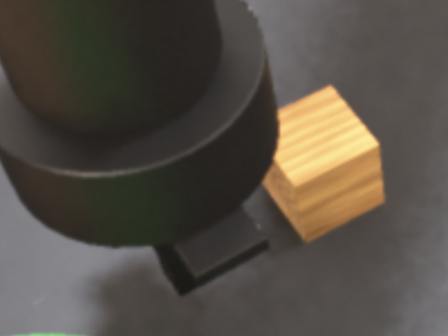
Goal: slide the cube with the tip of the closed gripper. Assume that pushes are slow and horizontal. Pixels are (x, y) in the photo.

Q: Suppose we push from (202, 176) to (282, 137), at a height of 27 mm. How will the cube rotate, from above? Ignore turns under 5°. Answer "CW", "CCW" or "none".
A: CW
